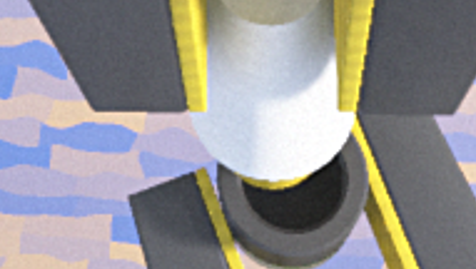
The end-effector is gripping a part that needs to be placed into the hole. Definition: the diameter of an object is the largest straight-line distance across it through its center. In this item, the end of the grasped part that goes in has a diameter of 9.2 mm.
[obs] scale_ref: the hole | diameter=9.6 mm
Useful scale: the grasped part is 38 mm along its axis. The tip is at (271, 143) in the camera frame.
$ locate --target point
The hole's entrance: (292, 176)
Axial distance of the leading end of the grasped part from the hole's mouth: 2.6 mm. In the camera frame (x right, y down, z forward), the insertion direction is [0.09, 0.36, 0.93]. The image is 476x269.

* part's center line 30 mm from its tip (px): (270, 17)
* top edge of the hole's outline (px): (290, 125)
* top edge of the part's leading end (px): (270, 101)
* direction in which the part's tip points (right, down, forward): [0.09, 0.49, 0.87]
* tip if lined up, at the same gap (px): (292, 172)
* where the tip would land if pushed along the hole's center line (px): (271, 147)
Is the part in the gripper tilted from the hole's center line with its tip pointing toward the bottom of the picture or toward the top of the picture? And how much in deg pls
down, 8°
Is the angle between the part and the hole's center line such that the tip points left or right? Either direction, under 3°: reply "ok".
ok
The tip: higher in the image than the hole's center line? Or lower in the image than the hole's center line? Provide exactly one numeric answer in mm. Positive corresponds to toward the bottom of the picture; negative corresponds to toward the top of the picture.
-2.8
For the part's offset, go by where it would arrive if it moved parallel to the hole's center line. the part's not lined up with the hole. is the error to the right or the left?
to the left
